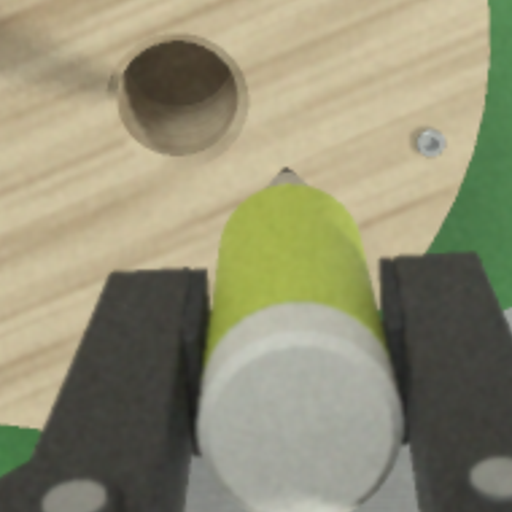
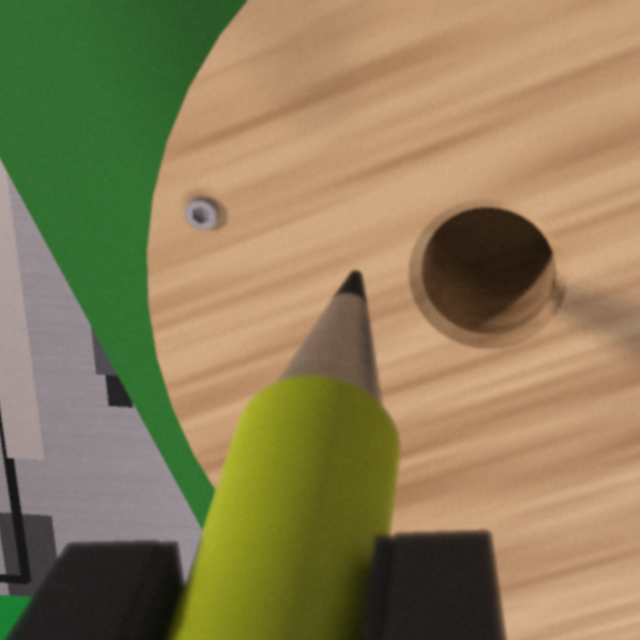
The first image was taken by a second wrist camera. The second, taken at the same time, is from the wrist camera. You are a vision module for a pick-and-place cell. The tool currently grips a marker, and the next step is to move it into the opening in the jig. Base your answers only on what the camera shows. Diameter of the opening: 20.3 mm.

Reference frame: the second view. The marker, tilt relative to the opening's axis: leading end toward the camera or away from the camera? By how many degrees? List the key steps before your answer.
If it were straight, the marker would be seen about 23° from end-on
It's seen about 28° from end-on
Its back end leans 28 - 23 = 5° away from the camera, so its leading end points toward the camera
Answer: Toward, 5°
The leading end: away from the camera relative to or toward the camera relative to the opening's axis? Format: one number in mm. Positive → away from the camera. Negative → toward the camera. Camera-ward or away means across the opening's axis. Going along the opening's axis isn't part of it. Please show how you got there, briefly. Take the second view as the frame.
The second view: leading end at [355, 276], opening at [487, 276]
The first view: leading end at [286, 173], opening at [177, 102]
Let g be the gap along the axis, d the offset away from the second view's camera, and s the offset to the right in the second view
s ≈ -17.9 mm
In the second view it looks 3.0 mm out along the axis: 0.36 g + 0.93 d + 0.12 s = 3.0
In the first view it looks 10.2 mm out along the axis: 0.3 g - 0.93 d - 0.19 s = 10.2
Solving: g = 18.1 mm, d = -1.5 mm
Answer: -1.5
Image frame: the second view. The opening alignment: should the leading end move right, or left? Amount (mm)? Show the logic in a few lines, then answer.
Leading end at [355, 276], opening at [487, 276]
Gap along the axis ≈ 18.3 mm
Pushed straight in, it lands at [374, 232]
Its miss has a component of 120.6 px left
Scale that way ≈ 6.75 px/mm
Offset = 120.6 / 6.75 = 17.9 mm
Answer: Right, 17.9 mm
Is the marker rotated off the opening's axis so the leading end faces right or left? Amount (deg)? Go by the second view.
Left, 4°
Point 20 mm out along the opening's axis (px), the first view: [175, 142]
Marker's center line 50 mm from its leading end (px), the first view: [292, 279]
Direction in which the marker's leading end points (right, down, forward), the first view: [-0.02, -0.14, 0.99]
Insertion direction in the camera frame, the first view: [-0.07, -0.25, 0.97]
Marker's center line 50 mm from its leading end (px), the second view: [306, 499]
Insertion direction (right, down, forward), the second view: [0.09, -0.44, 0.90]
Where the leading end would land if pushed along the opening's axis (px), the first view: [279, 134]
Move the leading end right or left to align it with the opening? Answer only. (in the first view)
Left
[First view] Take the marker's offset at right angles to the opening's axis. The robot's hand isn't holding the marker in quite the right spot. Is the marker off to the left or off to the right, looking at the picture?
It's off to the right.
